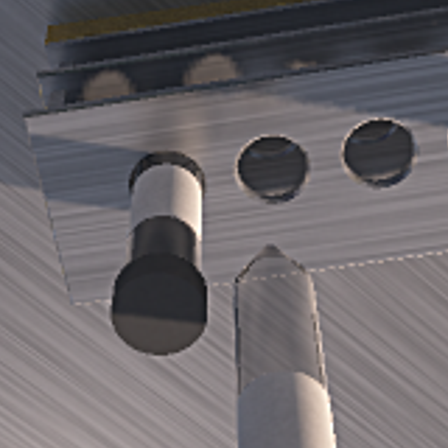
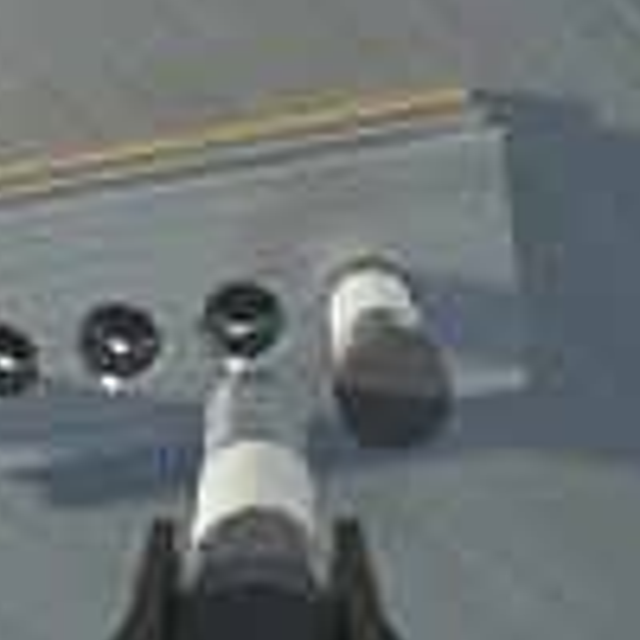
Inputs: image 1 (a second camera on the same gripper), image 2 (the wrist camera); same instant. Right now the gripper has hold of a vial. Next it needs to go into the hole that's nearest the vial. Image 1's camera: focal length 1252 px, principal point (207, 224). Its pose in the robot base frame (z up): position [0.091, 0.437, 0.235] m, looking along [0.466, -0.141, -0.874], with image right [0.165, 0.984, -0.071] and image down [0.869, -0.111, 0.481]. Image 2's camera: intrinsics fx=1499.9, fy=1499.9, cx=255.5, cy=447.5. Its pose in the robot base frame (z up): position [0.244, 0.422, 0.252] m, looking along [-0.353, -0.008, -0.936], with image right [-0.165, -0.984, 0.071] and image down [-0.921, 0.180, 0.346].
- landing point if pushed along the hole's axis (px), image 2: (255, 326)
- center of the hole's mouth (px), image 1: (272, 169)
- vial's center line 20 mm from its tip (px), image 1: (276, 330)
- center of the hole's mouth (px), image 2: (244, 323)
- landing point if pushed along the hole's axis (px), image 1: (262, 167)

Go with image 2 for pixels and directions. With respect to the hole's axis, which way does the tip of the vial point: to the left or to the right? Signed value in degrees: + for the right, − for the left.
+0.1
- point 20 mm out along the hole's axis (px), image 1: (278, 224)
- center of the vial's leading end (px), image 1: (270, 253)
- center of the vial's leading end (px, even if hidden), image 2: (256, 392)
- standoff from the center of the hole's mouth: 29.6 mm

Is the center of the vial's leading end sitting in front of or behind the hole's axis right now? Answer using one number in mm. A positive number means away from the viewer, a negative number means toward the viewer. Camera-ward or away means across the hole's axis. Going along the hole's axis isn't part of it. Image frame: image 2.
+0.3
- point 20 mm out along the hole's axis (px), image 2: (243, 366)

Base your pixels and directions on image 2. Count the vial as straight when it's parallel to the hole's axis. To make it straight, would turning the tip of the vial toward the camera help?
Yes

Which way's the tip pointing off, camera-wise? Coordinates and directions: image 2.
Away from the camera.

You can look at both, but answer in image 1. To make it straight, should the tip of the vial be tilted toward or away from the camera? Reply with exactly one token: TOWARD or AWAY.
AWAY

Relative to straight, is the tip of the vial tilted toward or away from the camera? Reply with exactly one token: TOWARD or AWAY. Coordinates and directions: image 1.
TOWARD
